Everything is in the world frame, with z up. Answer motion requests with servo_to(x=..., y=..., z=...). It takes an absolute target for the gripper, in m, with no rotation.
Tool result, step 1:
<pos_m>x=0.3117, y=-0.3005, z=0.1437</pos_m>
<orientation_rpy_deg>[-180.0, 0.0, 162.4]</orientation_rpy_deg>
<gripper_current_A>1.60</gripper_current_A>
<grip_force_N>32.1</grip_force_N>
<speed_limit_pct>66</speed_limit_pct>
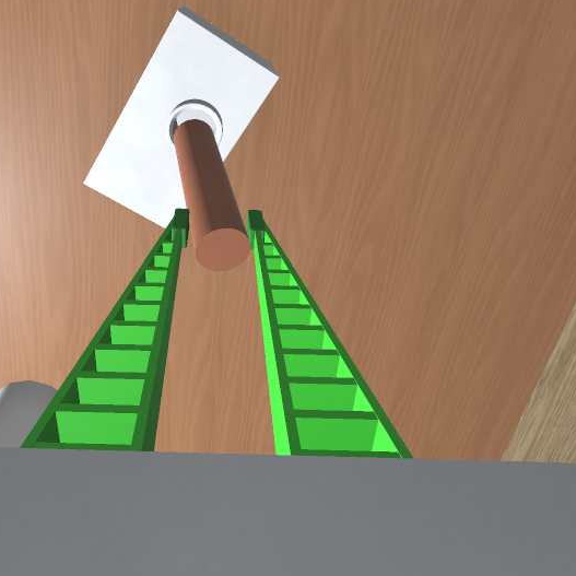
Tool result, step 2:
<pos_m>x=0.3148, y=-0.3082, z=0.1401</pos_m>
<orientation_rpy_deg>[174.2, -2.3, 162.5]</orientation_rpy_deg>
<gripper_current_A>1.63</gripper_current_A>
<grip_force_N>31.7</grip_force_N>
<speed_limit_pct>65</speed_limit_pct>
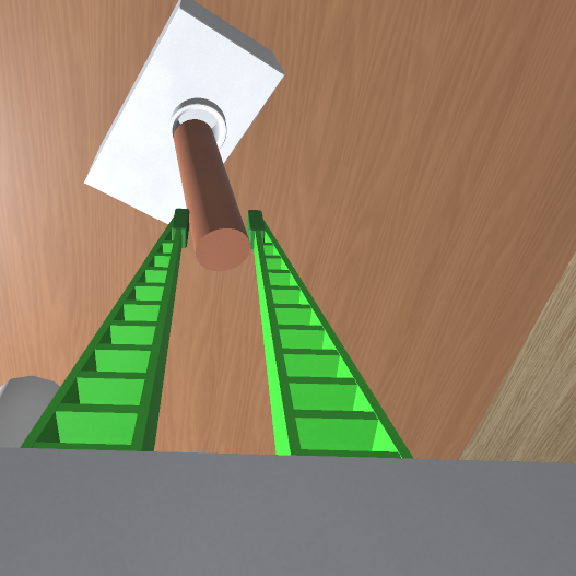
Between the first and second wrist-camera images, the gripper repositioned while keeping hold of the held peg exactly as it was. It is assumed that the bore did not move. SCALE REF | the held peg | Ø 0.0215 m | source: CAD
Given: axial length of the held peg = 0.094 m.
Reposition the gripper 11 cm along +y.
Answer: servo_to(x=0.3148, y=-0.1982, z=0.1401)
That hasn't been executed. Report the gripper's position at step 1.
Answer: x=0.3117, y=-0.3005, z=0.1437
